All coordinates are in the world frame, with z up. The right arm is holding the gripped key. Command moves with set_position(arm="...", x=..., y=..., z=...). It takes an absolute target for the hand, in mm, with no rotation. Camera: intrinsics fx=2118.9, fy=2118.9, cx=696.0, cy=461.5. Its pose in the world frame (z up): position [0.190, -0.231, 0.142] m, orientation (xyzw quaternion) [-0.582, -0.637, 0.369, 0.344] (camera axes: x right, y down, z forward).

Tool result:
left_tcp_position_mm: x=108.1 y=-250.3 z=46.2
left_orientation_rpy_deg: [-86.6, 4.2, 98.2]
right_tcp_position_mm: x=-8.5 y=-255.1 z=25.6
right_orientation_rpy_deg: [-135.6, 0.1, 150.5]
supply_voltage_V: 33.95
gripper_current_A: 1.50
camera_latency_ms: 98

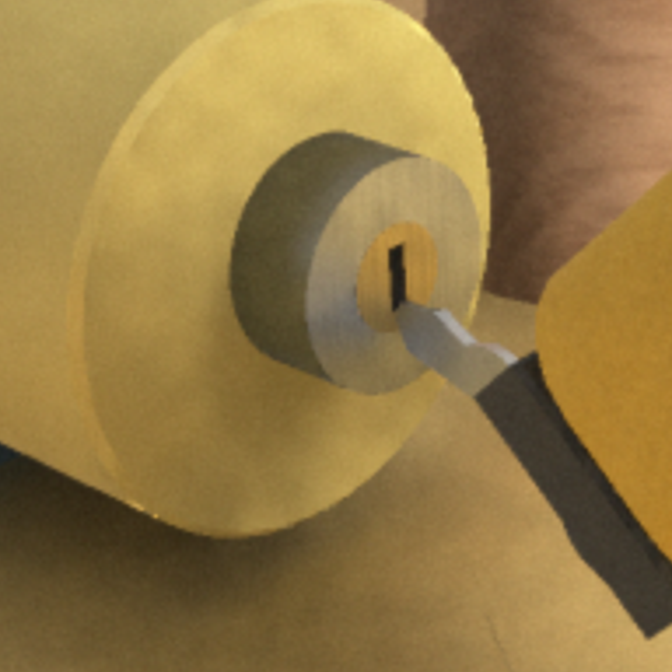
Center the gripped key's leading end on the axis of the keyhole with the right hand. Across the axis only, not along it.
set_position(arm="right", x=-8.3, y=-255.2, z=29.9)
